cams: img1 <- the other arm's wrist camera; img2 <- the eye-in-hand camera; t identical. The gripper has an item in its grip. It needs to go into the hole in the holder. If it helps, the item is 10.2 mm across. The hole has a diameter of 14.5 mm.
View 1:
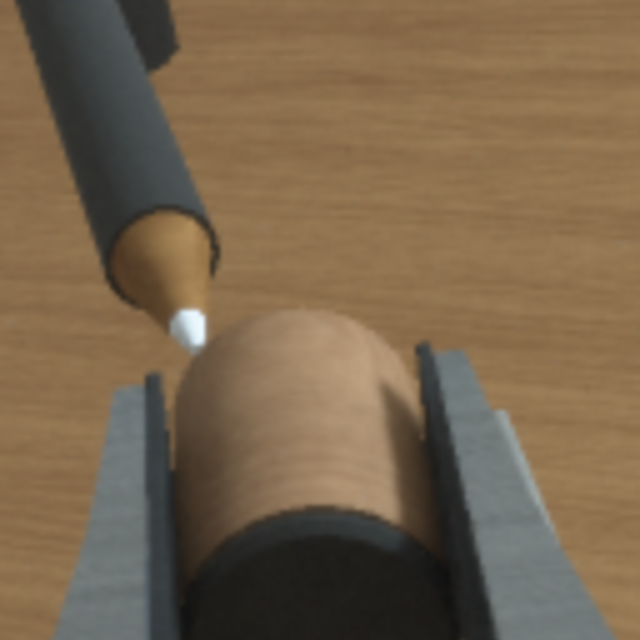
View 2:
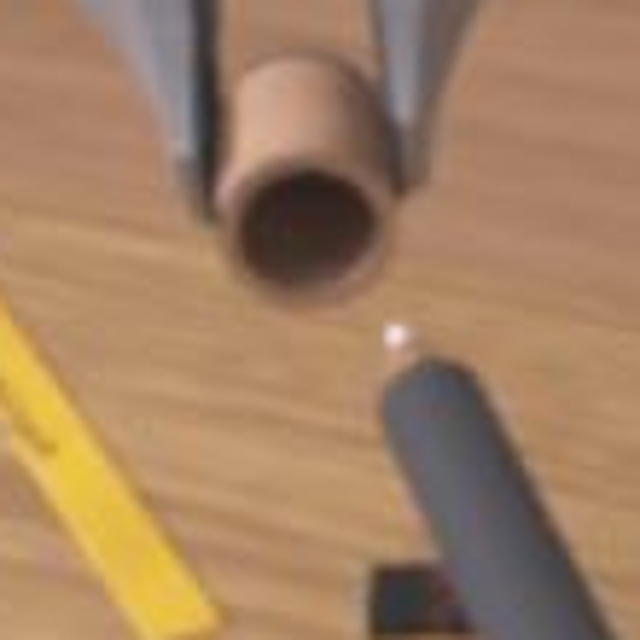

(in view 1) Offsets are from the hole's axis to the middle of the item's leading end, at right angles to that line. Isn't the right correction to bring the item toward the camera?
Yes
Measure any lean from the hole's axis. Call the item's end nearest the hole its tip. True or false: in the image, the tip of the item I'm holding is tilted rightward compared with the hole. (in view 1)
True
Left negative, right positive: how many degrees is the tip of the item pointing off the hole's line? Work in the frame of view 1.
10°
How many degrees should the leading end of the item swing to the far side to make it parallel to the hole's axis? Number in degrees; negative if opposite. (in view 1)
0
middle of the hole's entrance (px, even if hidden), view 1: (294,416)
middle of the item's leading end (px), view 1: (196,350)
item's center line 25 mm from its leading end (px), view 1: (139,197)
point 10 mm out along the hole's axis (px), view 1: (286,339)
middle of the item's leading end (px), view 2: (395,332)
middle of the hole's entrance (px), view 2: (309,232)
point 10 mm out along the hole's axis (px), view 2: (311,281)
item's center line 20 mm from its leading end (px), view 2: (446,435)
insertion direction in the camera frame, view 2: [-0.17, -0.48, 0.86]
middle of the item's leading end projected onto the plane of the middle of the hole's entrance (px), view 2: (386,254)
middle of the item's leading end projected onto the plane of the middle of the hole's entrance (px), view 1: (202,471)
